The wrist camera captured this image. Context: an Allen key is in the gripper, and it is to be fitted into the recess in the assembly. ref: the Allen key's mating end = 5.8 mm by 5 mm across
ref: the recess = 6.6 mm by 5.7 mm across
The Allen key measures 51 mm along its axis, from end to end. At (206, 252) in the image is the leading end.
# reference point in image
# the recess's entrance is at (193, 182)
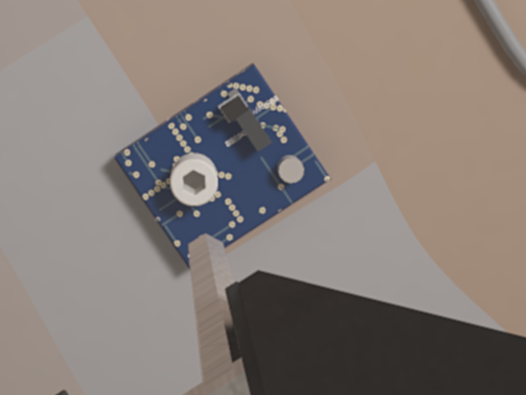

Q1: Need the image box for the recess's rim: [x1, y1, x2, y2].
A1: [182, 170, 205, 195]
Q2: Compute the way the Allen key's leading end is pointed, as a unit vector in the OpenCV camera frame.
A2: [0.00, 0.00, 1.00]
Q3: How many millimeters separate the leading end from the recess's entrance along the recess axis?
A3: Unclear when looking along the axis: probably 67 to 88 mm. A side view would settle it.
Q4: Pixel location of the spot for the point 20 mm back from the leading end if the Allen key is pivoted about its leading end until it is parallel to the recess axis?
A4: (208, 305)
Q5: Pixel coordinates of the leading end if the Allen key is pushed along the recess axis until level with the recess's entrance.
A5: (200, 146)
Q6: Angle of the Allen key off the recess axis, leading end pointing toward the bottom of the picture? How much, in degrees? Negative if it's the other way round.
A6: 3
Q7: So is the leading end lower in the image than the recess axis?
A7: No
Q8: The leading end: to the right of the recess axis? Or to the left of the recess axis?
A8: Right
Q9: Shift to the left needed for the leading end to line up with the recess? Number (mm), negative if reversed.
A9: 1.6
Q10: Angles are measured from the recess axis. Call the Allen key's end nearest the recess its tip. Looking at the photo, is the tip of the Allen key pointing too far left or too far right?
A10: It's pointing too far left.
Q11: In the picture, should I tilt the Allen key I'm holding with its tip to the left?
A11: No
